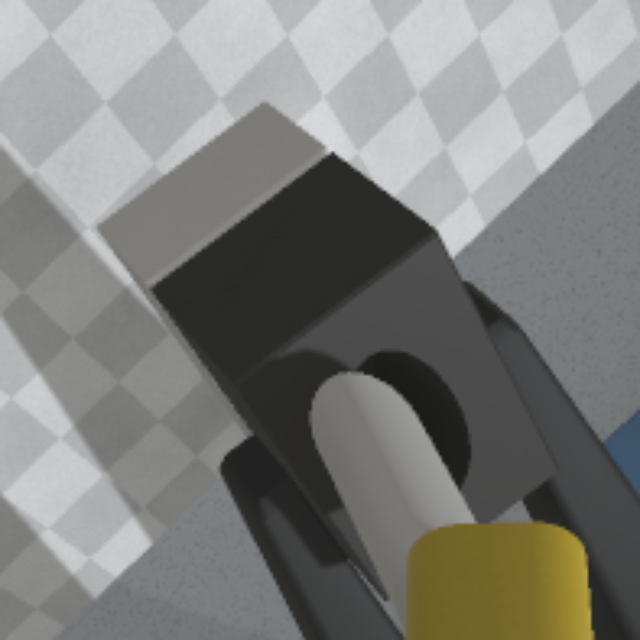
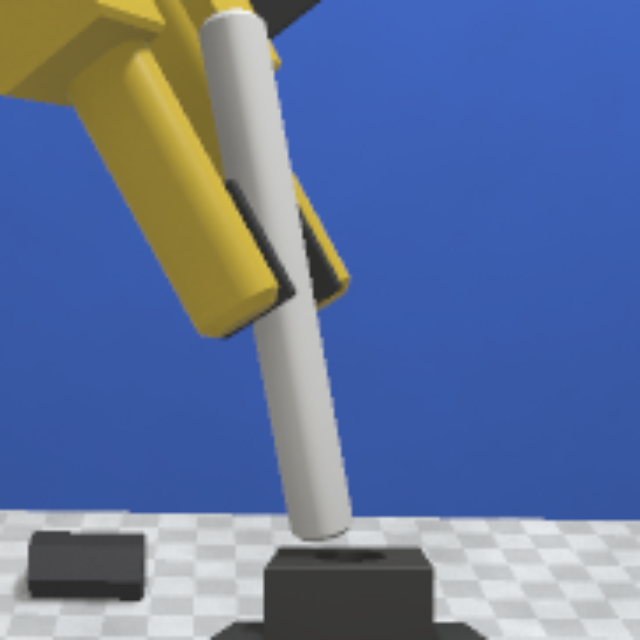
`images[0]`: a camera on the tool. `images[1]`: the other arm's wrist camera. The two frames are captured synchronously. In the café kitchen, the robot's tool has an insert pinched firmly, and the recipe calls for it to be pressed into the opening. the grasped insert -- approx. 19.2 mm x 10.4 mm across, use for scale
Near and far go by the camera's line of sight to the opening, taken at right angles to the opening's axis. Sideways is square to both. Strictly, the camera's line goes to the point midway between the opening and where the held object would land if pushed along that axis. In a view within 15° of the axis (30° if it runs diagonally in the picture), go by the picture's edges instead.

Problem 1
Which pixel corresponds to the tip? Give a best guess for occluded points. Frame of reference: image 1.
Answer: (369, 436)
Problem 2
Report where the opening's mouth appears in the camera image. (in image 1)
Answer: (410, 431)
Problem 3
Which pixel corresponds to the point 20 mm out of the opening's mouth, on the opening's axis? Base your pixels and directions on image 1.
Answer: (498, 518)
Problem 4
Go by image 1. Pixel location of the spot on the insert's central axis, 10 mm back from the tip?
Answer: (401, 497)
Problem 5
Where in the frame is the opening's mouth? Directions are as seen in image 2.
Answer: (349, 555)
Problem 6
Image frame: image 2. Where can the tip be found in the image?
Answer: (323, 531)
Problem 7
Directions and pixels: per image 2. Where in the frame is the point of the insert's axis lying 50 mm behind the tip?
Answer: (267, 225)
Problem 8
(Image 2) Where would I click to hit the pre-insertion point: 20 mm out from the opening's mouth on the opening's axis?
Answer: (350, 431)
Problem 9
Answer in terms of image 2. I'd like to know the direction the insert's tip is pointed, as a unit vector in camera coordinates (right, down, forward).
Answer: [0.17, 0.97, 0.17]
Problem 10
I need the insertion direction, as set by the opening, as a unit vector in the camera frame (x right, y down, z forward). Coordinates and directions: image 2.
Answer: [0.00, 1.00, 0.06]
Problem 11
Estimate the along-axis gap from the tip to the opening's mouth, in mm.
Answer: 3.6 mm
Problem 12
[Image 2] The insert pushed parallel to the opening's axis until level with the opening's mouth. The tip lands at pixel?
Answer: (323, 552)
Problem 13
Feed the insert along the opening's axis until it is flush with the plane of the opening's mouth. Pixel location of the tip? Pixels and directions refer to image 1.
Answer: (355, 421)
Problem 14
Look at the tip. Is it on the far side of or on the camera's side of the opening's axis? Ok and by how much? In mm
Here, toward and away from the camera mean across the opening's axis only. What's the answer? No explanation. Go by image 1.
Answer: camera's side, 5.9 mm
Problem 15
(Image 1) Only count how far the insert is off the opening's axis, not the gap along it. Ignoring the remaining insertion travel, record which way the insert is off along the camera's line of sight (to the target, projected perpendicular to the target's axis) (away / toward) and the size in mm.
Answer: Toward, 5.9 mm
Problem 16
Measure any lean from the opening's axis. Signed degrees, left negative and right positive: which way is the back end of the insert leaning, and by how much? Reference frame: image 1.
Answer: -11.1°
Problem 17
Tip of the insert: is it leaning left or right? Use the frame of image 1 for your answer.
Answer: Right.
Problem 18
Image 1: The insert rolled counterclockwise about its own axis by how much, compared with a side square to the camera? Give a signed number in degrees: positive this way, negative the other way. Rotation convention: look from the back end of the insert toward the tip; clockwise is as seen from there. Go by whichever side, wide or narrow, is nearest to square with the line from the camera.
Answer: 5.0
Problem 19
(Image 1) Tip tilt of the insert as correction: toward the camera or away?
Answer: As correction, the tip should be tilted 4.5° away from the camera.
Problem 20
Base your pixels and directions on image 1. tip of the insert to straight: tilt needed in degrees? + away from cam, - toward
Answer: +4.5°
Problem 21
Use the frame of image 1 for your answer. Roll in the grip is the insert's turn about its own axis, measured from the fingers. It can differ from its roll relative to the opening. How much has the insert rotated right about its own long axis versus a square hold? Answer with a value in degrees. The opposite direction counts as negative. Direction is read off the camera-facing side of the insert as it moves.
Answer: -22.0
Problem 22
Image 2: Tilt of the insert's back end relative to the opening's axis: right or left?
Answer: left
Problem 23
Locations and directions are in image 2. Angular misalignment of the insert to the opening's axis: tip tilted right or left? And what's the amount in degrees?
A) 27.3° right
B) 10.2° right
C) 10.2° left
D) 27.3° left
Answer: B
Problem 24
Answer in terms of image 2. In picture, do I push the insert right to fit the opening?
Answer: Yes
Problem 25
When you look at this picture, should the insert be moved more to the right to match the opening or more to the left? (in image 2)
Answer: right
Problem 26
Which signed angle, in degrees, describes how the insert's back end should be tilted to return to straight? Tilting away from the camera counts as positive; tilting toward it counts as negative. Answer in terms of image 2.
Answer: +6.4°
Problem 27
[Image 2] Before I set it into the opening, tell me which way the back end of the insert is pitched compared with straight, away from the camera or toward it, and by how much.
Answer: Toward the camera by 6.4°
